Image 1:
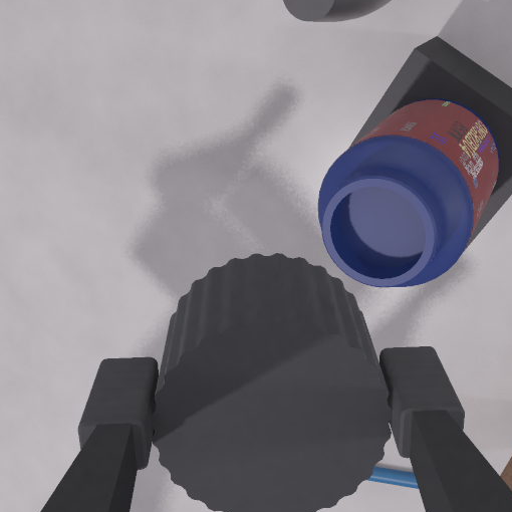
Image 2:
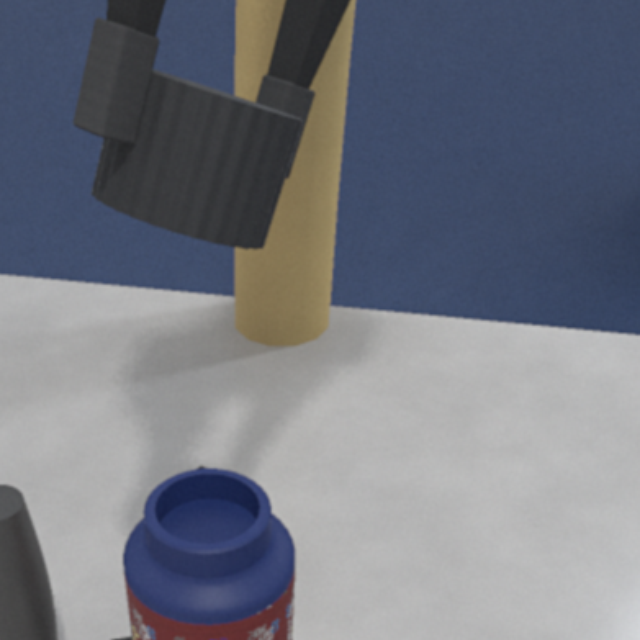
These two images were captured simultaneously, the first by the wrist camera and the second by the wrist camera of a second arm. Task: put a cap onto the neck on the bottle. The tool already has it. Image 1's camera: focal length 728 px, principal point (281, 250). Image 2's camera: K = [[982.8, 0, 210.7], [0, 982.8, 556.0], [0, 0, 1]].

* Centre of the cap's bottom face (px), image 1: (267, 345)
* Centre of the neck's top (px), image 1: (376, 233)
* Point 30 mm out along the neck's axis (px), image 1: (347, 270)
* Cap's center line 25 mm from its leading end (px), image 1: (271, 415)
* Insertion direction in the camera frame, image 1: [0.38, -0.36, 0.85]
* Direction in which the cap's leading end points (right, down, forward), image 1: [-0.05, -0.38, 0.92]
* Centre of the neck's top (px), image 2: (207, 507)
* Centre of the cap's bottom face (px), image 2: (178, 219)
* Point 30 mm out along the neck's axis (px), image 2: (204, 424)
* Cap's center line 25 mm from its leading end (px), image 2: (209, 107)
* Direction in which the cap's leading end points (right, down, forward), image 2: [-0.29, 0.86, 0.43]
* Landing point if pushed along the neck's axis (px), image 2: (193, 497)
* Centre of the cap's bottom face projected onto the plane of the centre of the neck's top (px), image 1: (377, 215)
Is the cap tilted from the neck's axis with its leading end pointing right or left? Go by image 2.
Left
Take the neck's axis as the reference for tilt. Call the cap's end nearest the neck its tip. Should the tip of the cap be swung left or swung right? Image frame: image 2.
It should be swung right.
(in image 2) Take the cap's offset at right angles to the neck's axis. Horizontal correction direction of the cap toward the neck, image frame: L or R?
R
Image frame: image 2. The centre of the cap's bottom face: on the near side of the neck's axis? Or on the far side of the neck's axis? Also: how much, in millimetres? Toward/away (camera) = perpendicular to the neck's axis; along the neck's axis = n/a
Far side, 4.9 mm
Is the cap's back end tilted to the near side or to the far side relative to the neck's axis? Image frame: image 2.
Far side
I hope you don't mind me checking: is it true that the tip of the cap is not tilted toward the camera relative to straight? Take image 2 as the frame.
No
